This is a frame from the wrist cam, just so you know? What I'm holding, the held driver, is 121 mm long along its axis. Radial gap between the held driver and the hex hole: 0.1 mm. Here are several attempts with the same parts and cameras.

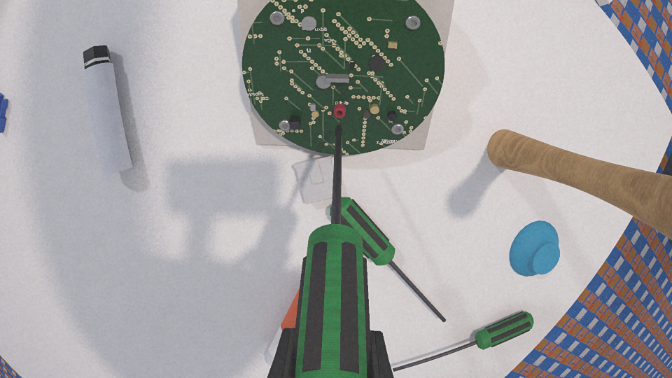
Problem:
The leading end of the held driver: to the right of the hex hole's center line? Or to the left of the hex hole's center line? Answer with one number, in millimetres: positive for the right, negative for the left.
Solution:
-0.2
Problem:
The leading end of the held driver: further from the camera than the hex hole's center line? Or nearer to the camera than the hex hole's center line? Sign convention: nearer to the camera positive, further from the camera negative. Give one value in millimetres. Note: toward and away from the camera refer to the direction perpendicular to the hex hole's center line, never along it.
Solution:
-3.5

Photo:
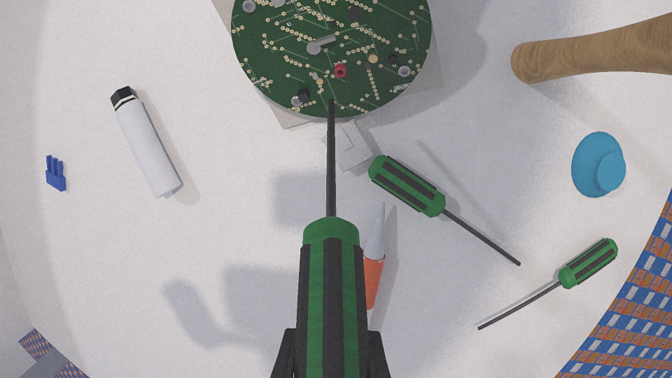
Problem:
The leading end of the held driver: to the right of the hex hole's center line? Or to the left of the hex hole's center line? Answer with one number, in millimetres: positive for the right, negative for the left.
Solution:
-3.6
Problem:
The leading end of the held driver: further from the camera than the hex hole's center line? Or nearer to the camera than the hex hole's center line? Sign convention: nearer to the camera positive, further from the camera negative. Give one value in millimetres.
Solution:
-5.5

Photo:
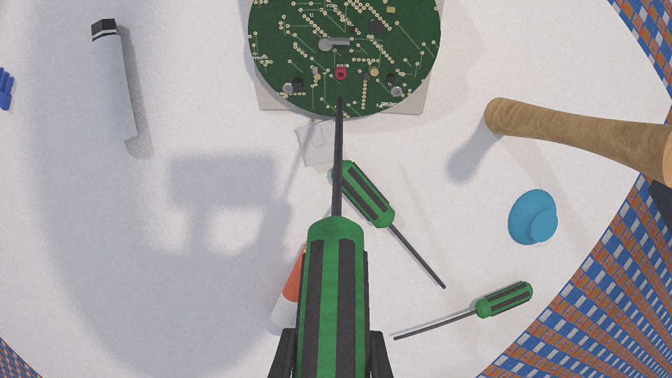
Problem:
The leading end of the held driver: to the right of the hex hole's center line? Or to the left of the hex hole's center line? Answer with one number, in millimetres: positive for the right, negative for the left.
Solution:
0.0
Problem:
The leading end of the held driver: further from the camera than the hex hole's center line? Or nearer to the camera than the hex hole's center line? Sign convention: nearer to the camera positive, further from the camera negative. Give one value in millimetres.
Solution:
0.0
